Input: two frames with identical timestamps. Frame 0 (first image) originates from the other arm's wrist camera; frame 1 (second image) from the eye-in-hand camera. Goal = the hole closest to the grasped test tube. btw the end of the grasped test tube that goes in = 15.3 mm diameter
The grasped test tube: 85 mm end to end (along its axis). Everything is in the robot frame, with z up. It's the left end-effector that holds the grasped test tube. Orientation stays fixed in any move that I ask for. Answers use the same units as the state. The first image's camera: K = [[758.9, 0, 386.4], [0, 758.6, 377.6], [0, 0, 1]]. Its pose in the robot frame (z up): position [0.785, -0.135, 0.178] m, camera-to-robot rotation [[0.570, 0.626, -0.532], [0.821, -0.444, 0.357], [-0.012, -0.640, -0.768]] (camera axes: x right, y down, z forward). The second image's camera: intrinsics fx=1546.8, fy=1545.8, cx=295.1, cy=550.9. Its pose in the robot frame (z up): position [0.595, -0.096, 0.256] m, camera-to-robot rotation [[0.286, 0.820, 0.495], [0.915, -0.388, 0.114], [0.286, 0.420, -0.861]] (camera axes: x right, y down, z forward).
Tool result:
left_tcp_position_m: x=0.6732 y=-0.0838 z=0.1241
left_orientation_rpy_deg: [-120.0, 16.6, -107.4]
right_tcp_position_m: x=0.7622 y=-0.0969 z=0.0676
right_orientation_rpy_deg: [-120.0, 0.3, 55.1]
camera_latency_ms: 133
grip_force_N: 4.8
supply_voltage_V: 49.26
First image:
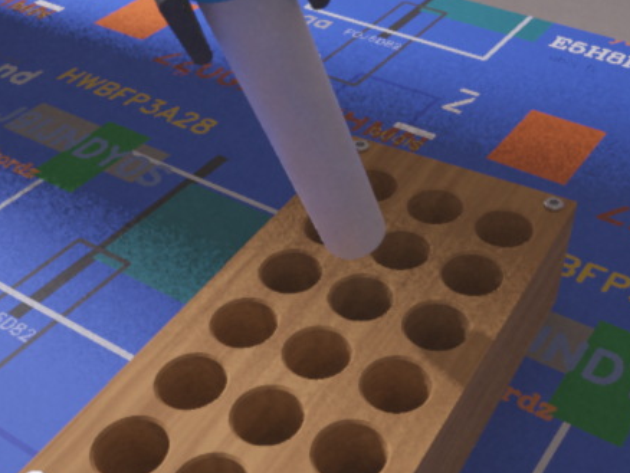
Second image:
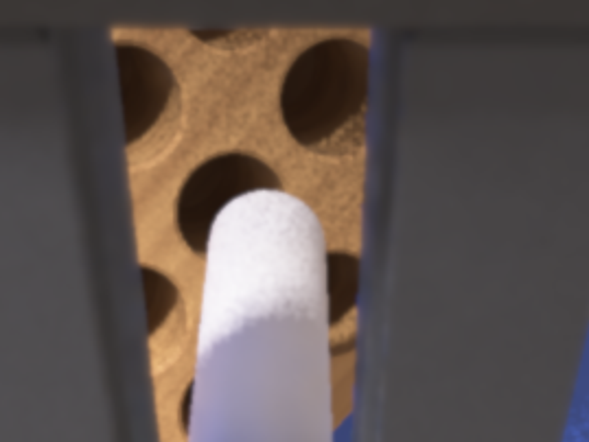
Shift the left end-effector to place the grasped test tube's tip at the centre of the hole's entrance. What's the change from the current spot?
x=0.0008 y=0.0003 z=-0.0201
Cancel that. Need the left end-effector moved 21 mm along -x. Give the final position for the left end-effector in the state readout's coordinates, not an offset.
x=0.6522 y=-0.0838 z=0.1241
